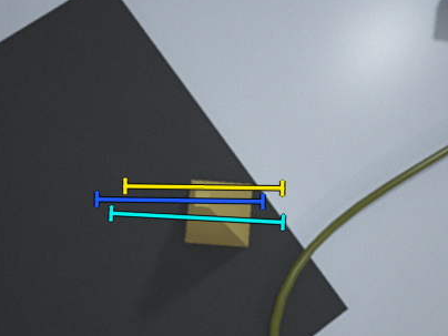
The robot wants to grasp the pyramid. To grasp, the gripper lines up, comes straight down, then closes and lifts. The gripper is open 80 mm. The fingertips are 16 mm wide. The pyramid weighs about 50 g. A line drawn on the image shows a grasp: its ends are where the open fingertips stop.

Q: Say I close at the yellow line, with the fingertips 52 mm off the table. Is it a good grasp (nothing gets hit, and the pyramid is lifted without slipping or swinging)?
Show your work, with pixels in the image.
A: Open fingertips: [125, 186] and [282, 188]
Way in: clear.
The fingers overlap it by 32 mm from their tips.
Width at the pads: 18 mm
Once gripped, the pads press on it about 10° from head-on.
Weight: about 50 g
Center of mass: [215, 210], 6 mm horizontally from the middle of where it's gripped
The pads can hold that.
Answer: Yes.
